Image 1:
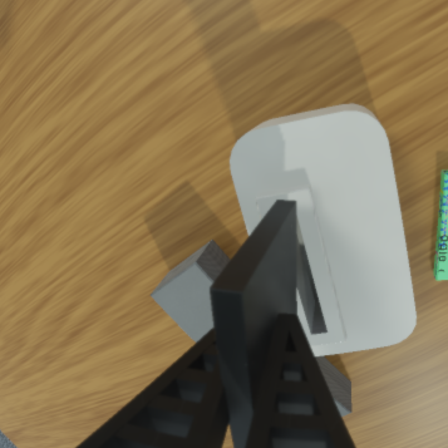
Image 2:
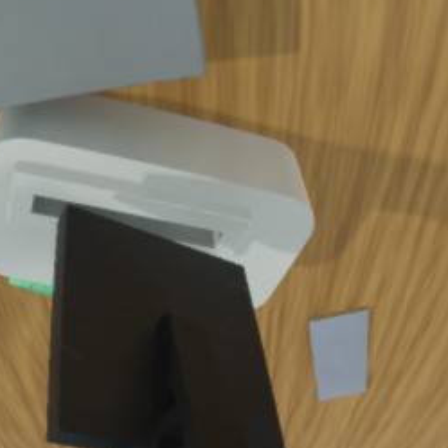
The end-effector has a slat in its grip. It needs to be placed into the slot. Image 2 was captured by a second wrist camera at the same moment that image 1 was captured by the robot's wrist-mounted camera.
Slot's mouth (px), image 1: (303,277)
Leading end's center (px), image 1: (287,274)
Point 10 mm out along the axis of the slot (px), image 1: (300,293)
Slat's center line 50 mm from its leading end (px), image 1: (243,382)
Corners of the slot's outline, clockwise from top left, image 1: (276,211), (295,208), (328,332), (311,334)
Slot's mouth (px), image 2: (128,222)
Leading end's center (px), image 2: (155,244)
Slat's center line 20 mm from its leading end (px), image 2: (162,309)
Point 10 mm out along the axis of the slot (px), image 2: (127,251)
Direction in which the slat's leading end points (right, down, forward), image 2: [-0.08, -0.72, 0.69]
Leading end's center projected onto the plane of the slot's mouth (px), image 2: (155,220)
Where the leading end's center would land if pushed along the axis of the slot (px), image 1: (291,262)

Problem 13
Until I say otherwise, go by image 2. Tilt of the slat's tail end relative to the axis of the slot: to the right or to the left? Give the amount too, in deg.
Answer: Right, 4°

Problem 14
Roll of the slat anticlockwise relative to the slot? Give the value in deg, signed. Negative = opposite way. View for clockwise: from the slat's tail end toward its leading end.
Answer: -13

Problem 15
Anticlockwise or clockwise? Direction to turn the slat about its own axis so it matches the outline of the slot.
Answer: Anticlockwise

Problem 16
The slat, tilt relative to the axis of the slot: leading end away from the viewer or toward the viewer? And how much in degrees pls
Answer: Away, 1°

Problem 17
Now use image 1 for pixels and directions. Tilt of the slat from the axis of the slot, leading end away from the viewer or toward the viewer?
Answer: Away

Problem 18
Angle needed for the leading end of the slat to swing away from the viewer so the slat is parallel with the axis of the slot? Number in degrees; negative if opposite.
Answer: -2
